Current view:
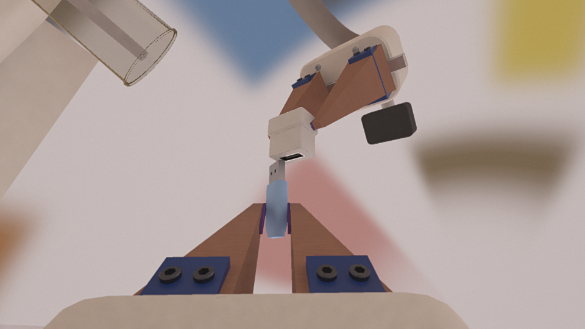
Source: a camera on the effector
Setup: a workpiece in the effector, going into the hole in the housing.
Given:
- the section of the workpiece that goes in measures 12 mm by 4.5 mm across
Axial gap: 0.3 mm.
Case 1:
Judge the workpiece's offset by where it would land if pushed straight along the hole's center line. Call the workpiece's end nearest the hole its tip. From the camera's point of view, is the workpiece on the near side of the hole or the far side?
The far side.
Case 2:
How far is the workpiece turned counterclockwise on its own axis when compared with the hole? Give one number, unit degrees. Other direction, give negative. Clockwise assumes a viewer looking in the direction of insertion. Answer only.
25
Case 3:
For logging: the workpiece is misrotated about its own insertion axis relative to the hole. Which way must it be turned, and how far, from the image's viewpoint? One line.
clockwise 25 degrees
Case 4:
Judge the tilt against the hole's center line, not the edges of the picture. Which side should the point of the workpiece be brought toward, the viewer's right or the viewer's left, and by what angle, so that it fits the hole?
The viewer's right, 2°
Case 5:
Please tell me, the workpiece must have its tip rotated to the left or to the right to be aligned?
To the right.
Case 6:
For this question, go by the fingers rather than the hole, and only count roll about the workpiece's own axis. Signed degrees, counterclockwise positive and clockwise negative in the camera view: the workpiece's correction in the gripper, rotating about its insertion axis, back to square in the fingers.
27°
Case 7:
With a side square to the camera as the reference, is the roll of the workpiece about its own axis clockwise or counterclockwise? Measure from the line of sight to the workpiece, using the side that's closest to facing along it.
clockwise
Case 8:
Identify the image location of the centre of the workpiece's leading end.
[277, 163]
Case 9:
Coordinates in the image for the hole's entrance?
[291, 157]
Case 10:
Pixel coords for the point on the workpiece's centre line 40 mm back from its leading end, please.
[275, 235]
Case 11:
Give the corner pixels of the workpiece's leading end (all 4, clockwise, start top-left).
[269, 165], [278, 159], [285, 160], [276, 167]
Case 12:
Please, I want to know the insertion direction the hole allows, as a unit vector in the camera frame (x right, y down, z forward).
[0.03, -0.93, 0.38]
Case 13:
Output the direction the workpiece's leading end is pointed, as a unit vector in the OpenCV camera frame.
[0.00, -0.94, 0.34]
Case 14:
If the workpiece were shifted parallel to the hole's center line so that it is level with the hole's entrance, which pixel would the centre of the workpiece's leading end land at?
[277, 162]
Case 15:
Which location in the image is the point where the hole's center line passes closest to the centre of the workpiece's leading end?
[291, 157]
